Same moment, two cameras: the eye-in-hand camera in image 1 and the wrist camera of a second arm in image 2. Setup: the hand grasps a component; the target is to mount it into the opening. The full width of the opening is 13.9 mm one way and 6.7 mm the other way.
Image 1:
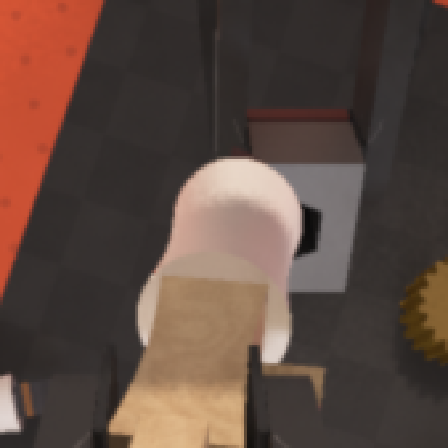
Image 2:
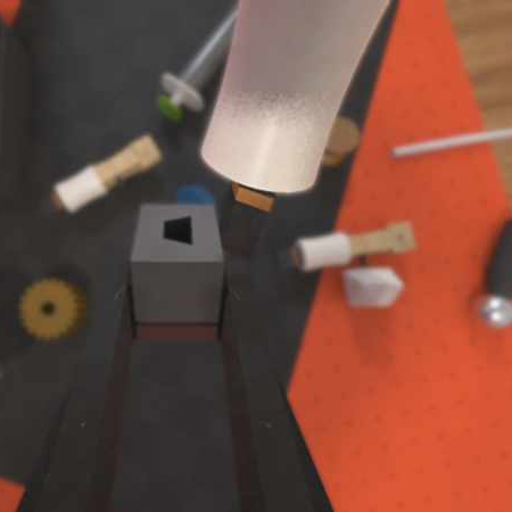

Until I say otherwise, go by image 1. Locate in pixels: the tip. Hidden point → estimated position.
[247, 180]

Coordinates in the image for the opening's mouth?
[301, 231]

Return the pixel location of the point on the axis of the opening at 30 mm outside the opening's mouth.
[321, 334]

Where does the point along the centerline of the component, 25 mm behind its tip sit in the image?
[230, 252]

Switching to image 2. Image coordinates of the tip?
[232, 239]

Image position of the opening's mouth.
[177, 229]

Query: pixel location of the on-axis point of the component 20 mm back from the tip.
[265, 137]

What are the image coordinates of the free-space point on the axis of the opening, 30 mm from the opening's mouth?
[178, 84]

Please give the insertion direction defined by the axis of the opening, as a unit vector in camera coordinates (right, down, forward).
[-0.01, 0.80, 0.60]

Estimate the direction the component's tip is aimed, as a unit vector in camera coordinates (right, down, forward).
[-0.16, 0.75, 0.64]

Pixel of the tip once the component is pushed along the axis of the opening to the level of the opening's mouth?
[230, 260]

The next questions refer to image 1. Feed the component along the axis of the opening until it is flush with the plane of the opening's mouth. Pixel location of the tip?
[245, 166]

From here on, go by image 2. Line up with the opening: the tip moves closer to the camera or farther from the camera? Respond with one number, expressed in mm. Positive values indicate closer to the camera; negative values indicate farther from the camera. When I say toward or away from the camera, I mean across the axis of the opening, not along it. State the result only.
-11.8

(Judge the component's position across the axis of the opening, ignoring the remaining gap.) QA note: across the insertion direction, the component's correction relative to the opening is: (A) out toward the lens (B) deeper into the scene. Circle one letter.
B

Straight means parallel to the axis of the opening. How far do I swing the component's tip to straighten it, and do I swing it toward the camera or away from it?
3°, toward the camera

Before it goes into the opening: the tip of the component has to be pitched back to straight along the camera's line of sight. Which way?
Toward the lens

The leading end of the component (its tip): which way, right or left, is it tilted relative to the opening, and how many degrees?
Left, 9°

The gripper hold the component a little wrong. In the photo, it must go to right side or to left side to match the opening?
Left side

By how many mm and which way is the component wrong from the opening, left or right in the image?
11.7 mm right
